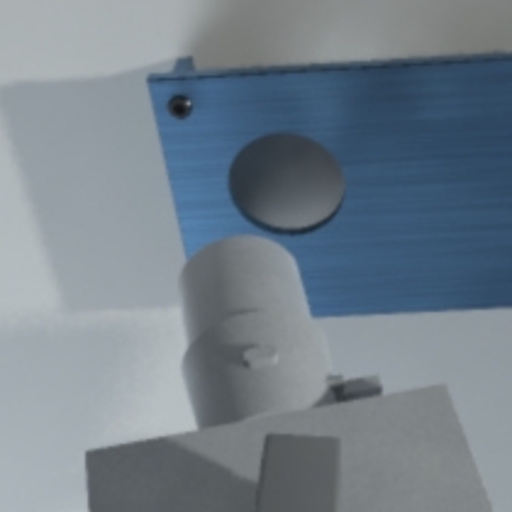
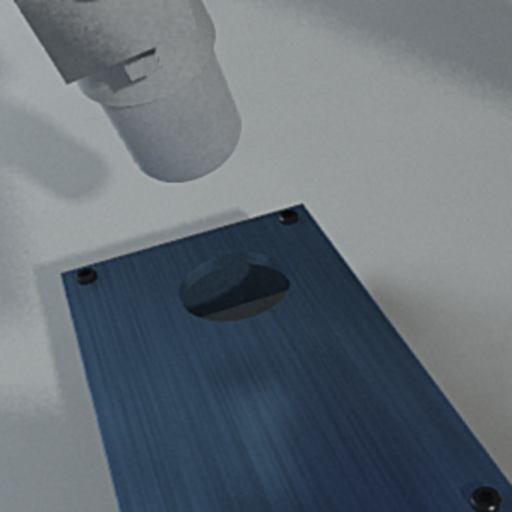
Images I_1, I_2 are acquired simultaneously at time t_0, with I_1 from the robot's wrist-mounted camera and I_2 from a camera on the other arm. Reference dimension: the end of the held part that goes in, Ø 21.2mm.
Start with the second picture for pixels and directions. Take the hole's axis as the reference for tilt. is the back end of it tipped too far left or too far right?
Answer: left

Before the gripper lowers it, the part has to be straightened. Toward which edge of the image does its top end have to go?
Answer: Right

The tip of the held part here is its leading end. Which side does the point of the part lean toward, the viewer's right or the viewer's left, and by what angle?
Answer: The viewer's right, 10.4°

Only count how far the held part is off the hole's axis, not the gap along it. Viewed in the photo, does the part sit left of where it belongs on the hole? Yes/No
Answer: Yes

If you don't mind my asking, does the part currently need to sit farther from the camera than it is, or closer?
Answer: closer

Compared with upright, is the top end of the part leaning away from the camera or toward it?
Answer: toward

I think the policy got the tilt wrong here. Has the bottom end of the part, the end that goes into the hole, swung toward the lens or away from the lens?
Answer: away
